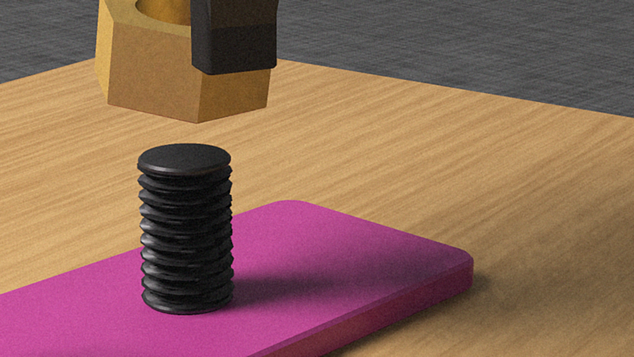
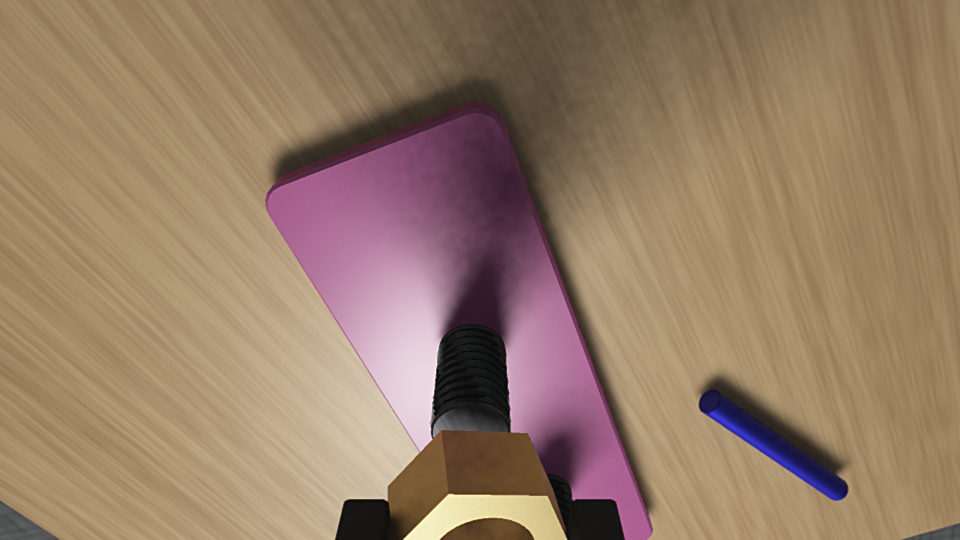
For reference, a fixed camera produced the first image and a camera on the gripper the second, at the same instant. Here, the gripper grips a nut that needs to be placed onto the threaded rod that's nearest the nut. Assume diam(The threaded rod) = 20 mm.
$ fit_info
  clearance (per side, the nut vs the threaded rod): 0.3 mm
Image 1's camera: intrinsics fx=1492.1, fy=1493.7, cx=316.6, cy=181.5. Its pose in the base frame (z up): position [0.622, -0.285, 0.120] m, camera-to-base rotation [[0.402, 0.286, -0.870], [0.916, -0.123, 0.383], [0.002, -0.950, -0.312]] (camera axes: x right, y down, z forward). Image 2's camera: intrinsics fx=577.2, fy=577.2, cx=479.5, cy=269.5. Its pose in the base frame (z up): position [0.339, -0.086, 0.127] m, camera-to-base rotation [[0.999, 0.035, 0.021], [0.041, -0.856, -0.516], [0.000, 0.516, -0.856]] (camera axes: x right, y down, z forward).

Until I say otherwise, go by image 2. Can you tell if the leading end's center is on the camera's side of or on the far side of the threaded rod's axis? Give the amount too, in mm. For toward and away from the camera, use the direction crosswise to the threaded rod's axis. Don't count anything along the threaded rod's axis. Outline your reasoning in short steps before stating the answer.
Image 2: leading end at (472, 486), threaded rod at (470, 434)
Image 1: leading end at (179, 89), threaded rod at (184, 155)
Let g be the gap along the axis, d the offset away from image 2's camera, and s the offset to the right in image 2
s ≈ 0.6 mm
In image 2 it looks 11.1 mm out along the axis: 0.73 g + 0.68 d = 11.1
In image 1 it looks 13.4 mm out along the axis: 0.96 g - 0.1 d - 0.28 s = 13.4
Solving: g = 14.2 mm, d = 1.0 mm
Answer: 1.0 mm to the far side
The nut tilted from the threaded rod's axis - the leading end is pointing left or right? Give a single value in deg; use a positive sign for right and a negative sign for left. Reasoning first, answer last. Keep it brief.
Leading end at (472, 486)
10 mm back along its center line: (478, 525)
If it were straight, that would be at (471, 527)
The difference has a component of 6.8 px right
At about 4.89 px/mm, that's 6.8 / 4.89 = 1.4 mm
Its back end leans asin(1.4 / 10) = 8° that way, so its leading end points left
Answer: -8
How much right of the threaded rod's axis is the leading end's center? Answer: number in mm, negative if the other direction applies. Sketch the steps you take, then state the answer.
Leading end at (472, 486), threaded rod at (470, 434)
Gap along the axis ≈ 14.3 mm
Pushed straight on, it lands at (472, 437)
Its miss has a component of 2.5 px right
Scale that way ≈ 4.16 px/mm
Offset = 2.5 / 4.16 = 0.6 mm
Answer: +0.6
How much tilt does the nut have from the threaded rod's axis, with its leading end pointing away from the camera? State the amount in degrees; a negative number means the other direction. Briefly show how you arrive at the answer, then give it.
If it were straight, the nut would be seen about 52° from end-on
It's seen about 48° from end-on
Its back end leans 52 - 48 = 4° towards the camera, so its leading end points away from the camera
Answer: +4
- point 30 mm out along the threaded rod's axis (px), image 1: (180, 12)
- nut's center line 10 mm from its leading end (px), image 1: (183, 42)
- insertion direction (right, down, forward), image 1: [0.00, 0.95, 0.31]
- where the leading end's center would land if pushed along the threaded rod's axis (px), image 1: (181, 156)
